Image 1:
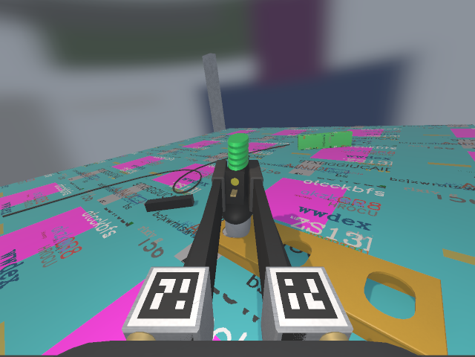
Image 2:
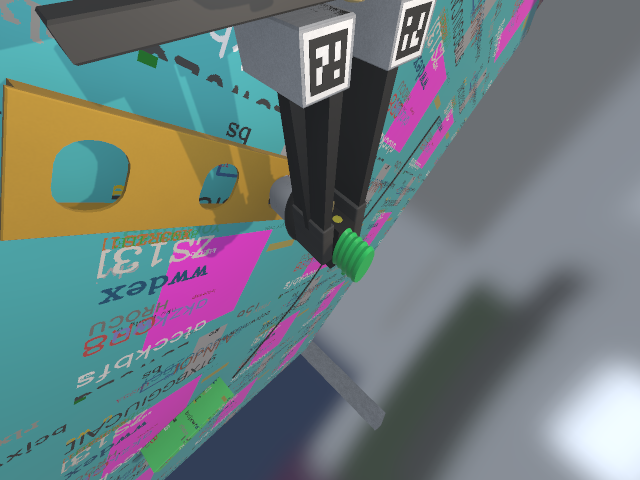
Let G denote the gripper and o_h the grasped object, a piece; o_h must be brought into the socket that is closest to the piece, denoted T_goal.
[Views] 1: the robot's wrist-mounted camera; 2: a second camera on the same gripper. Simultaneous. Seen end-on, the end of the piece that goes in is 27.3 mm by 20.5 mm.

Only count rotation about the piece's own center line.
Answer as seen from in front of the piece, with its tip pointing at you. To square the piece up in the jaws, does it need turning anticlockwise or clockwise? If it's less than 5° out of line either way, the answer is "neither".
Clockwise
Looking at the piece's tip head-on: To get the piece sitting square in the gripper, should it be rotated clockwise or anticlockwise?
Clockwise
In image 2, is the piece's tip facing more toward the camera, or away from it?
Away
